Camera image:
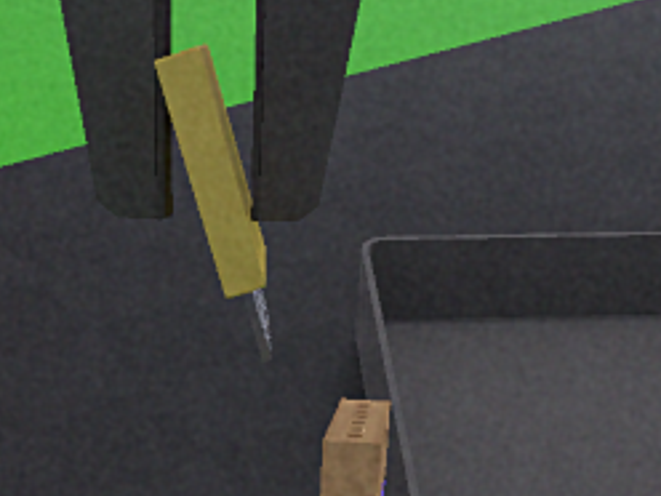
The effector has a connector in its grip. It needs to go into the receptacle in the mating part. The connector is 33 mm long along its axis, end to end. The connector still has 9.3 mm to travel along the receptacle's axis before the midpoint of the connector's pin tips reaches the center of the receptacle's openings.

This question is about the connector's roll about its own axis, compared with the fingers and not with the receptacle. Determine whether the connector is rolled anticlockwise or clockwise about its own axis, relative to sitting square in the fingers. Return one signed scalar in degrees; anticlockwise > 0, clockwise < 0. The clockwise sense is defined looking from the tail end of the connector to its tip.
1
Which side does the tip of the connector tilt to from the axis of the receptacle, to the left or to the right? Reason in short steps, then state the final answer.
Tip at (266, 339)
30 mm back along its center line: (190, 76)
If it were straight, that would be at (274, 65)
The difference has a component of 81.1 px to the left
At about 9.09 px/mm, that's 81.1 / 9.09 = 8.9 mm
Its tail end leans asin(8.9 / 30) = 17° that way, so its tip points to the right
Final answer: Right
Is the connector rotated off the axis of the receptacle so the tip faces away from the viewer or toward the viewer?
Away
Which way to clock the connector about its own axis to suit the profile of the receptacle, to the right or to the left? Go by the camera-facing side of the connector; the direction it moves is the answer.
Left
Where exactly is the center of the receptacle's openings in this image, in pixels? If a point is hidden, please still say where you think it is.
(359, 419)
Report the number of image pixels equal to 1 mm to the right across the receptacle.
8.2
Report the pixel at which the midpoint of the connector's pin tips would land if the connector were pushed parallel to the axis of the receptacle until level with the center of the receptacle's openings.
(264, 414)
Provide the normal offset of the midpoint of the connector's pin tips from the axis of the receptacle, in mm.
11.7 mm
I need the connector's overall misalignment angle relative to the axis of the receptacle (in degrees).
19°
